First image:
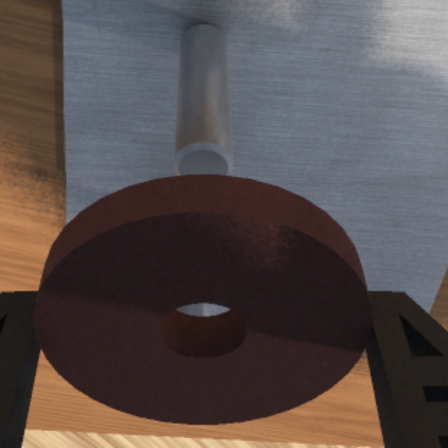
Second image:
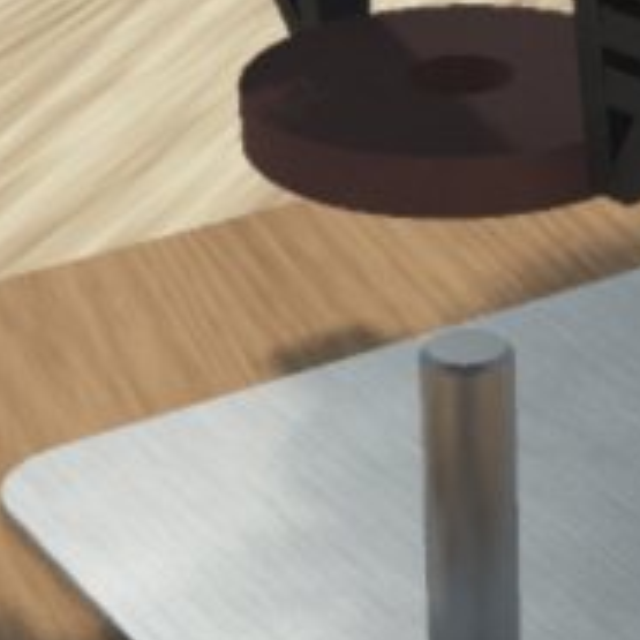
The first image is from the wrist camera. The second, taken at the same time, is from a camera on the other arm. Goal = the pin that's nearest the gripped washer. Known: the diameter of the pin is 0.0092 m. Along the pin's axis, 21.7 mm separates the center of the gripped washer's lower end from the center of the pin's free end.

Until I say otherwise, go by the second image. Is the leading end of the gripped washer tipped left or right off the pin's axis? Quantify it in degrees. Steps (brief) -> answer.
Leading end at (460, 133)
10 mm back along its center line: (457, 30)
If it were straight, that would be at (457, 30)
The difference has a component of 0.0 px left
At about 11.17 px/mm, that's 0.0 / 11.17 = 0.0 mm
Its back end leans asin(0.0 / 10) = 0° that way
=> 0°
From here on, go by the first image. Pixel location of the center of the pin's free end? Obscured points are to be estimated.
(203, 168)
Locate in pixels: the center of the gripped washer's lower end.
(203, 289)
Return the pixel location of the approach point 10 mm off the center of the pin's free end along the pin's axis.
(203, 218)
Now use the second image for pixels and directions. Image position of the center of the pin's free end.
(466, 345)
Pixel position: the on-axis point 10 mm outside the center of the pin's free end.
(463, 249)
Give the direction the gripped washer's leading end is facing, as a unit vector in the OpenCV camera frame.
[-0.01, 0.92, 0.38]
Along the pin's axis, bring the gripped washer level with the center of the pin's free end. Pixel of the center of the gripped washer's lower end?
(466, 345)
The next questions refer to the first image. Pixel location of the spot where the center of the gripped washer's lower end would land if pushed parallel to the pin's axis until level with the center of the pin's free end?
(203, 168)
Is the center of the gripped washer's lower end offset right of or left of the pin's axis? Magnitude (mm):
0.0 mm
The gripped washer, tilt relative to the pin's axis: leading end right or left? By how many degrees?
0°
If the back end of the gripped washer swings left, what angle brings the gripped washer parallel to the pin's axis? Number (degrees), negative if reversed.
0
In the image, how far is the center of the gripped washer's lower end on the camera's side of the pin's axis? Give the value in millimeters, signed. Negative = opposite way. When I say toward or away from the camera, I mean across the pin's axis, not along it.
0.0
